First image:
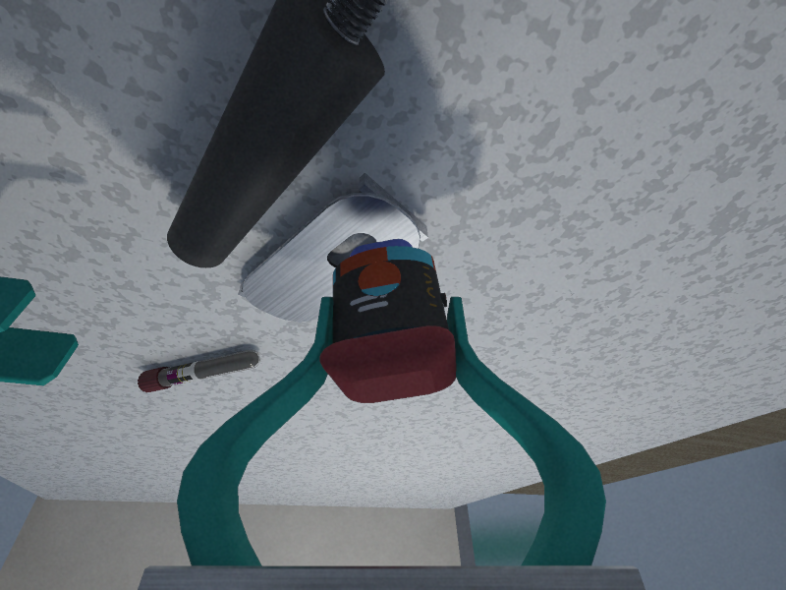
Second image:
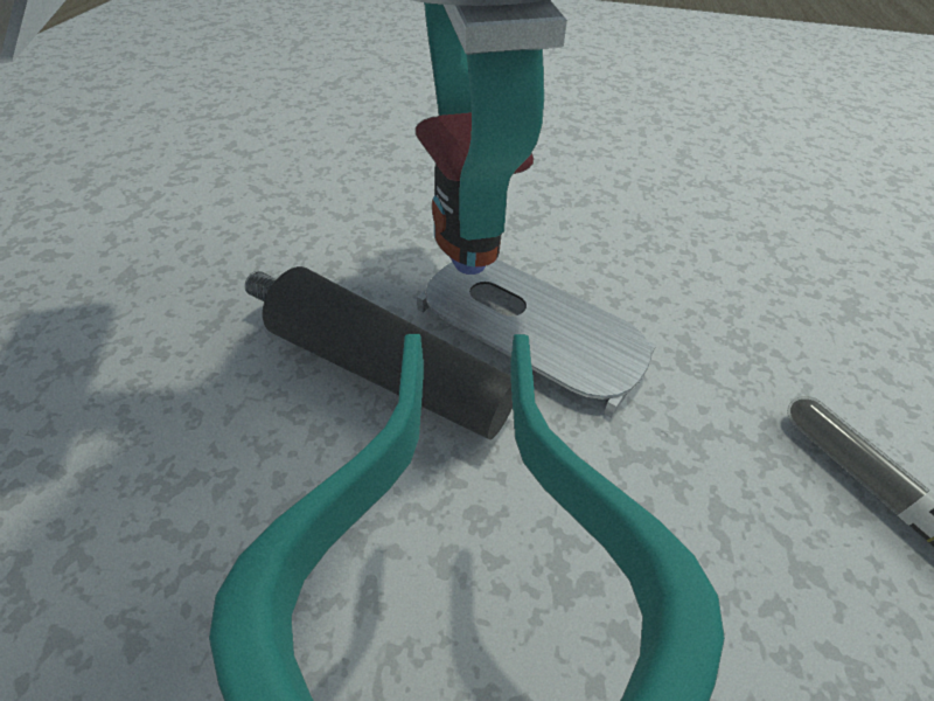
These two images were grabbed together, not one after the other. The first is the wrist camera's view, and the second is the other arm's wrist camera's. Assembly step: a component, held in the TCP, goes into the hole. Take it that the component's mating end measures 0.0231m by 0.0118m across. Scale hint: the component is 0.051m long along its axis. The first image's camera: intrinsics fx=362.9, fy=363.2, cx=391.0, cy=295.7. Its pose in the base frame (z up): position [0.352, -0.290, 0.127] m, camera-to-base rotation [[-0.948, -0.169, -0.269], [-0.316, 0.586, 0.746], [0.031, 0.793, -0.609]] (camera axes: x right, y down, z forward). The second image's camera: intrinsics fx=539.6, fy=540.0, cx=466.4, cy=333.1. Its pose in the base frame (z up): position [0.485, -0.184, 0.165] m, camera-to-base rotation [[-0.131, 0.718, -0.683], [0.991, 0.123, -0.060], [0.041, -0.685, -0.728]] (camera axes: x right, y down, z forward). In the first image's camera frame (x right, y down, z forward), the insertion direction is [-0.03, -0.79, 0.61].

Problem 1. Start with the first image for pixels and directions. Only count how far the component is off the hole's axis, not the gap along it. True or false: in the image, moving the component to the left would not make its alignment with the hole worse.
True
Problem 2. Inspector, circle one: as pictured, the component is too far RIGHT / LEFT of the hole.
Right
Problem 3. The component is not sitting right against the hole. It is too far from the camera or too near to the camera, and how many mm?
Too near to the camera, by 12 mm.
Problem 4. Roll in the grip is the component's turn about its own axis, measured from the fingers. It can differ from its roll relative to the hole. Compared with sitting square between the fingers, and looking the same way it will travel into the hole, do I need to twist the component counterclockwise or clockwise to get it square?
clockwise
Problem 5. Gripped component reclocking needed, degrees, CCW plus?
-10°
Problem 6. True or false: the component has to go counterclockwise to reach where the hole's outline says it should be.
True.
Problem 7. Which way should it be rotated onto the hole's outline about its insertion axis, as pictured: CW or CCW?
CCW
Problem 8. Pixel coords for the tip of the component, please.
(381, 252)
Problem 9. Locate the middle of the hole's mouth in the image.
(351, 252)
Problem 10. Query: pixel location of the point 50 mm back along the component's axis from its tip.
(395, 385)
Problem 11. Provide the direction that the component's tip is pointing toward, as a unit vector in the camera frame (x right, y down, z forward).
[-0.09, -0.81, 0.58]
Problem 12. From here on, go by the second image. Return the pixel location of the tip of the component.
(464, 257)
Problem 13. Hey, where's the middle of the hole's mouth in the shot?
(497, 298)
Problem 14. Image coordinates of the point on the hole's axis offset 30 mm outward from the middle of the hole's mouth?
(505, 234)
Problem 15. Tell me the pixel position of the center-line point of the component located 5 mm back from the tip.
(465, 246)
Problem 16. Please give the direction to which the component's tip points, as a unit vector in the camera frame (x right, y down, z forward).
[-0.06, 0.73, 0.68]
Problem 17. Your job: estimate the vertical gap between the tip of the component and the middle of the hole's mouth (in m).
0.012 m
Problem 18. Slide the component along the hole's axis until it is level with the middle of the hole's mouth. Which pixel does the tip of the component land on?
(463, 280)
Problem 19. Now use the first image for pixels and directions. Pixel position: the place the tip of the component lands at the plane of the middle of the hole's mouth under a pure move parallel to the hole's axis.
(380, 230)
